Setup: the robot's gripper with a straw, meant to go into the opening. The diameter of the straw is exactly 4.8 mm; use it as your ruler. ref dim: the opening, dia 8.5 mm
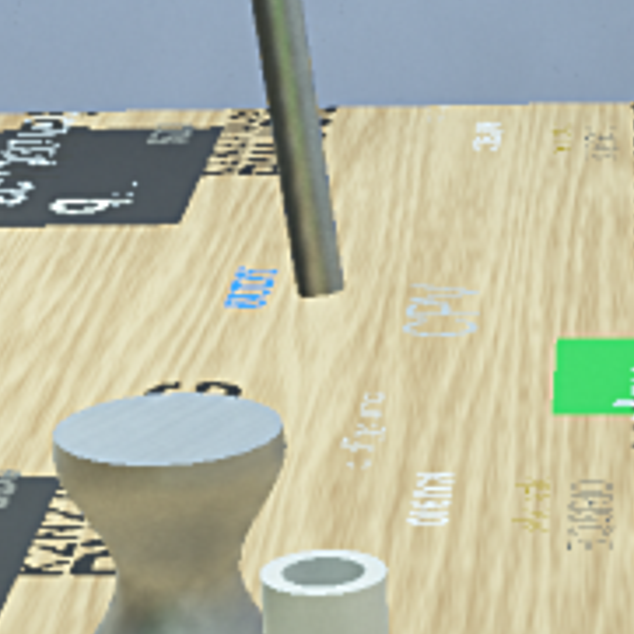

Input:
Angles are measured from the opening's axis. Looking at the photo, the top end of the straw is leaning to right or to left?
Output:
left

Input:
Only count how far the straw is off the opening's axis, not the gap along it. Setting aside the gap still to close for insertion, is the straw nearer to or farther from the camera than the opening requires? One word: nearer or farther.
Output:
farther

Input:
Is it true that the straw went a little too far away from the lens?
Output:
Yes

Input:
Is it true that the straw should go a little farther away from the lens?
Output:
No

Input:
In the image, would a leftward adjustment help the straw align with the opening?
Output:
Yes
